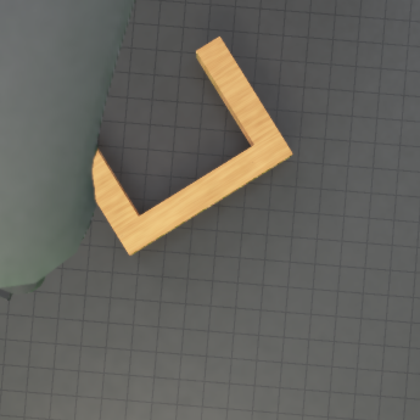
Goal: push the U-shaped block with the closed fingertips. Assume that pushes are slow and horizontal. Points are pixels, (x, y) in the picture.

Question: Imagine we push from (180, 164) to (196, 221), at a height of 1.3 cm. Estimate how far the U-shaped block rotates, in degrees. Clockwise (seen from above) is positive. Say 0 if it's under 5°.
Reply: 0
